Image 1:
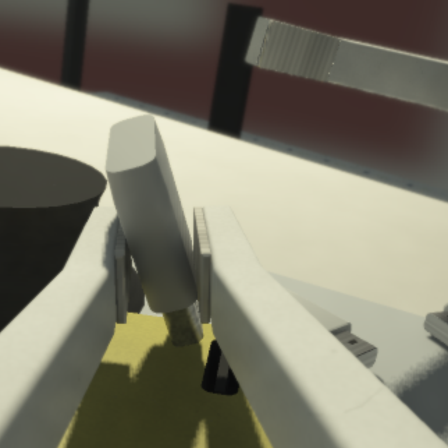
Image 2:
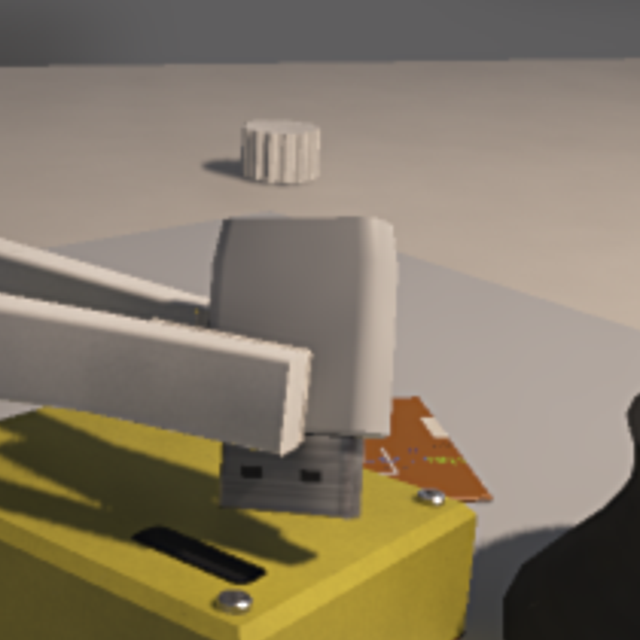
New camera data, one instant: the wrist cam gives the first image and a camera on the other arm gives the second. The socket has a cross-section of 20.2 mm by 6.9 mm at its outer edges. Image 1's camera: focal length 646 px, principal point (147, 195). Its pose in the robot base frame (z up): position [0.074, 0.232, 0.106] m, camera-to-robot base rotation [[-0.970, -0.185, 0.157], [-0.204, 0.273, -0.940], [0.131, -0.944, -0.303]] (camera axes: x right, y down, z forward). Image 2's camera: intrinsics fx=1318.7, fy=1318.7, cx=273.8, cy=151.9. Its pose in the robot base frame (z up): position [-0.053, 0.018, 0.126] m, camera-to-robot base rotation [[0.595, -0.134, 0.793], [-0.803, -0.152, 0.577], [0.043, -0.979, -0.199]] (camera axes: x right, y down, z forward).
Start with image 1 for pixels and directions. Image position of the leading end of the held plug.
(185, 314)
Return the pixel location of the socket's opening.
(223, 365)
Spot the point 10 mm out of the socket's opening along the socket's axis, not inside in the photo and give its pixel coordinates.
(228, 318)
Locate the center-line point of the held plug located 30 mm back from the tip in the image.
(146, 188)
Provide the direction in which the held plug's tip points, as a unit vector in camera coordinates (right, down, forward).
[0.27, 0.86, 0.43]
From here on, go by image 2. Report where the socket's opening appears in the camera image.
(197, 554)
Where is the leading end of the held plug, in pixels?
(287, 513)
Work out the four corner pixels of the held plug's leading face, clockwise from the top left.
(211, 507), (232, 507), (364, 519), (347, 519)
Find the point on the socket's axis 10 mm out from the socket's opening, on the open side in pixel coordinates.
(204, 483)
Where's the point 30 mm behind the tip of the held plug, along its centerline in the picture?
(301, 292)
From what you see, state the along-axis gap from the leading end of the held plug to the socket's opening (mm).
6 mm
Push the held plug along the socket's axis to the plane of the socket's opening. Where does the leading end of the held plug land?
(283, 553)
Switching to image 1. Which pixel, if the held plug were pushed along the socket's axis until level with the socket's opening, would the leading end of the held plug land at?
(183, 339)
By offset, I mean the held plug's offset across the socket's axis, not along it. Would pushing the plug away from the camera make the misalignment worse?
Yes
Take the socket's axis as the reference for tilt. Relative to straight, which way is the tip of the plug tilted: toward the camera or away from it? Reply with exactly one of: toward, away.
away
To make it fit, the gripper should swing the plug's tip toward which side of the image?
Left
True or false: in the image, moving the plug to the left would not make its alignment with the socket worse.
False
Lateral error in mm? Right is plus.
-8 mm
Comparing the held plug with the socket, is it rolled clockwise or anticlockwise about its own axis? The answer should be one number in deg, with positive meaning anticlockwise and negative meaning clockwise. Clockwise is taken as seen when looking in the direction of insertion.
11.1
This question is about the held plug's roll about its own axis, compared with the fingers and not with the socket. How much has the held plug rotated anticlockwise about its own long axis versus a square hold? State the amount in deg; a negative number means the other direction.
1.3
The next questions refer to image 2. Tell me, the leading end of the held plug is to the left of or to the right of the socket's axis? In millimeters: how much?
right, 12 mm
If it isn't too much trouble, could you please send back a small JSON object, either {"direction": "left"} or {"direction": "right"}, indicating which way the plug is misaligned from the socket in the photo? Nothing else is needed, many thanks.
{"direction": "right"}
